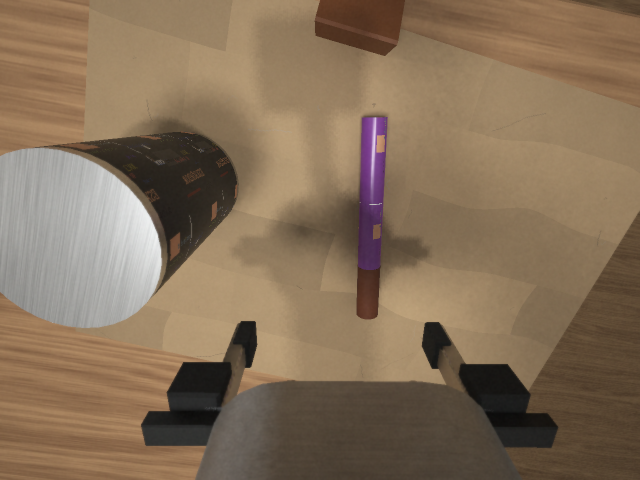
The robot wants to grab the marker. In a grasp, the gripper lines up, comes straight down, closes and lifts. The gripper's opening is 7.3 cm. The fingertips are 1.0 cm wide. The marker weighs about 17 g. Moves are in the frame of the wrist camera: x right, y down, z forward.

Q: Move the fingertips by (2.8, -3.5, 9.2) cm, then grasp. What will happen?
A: It's held firmly, and lifts cleanly.
